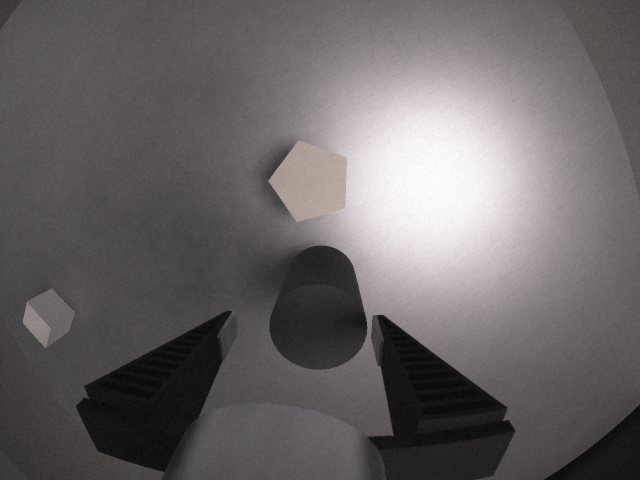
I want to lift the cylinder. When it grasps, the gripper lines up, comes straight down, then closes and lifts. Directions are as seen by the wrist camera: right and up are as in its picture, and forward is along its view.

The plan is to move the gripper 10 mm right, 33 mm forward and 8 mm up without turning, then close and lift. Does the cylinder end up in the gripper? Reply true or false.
true

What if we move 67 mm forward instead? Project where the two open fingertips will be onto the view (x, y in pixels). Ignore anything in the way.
(260, 299) and (357, 301)

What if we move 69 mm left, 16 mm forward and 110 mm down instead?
(163, 452) and (256, 469)

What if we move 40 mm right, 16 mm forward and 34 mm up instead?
(313, 256) and (436, 257)

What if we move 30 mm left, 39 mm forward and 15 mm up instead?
(206, 283) and (313, 287)

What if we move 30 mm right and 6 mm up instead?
(292, 312) and (427, 312)

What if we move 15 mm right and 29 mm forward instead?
(273, 311) and (389, 313)

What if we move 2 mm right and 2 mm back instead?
(240, 323) and (376, 327)

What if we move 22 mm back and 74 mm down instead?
(237, 461) and (370, 466)
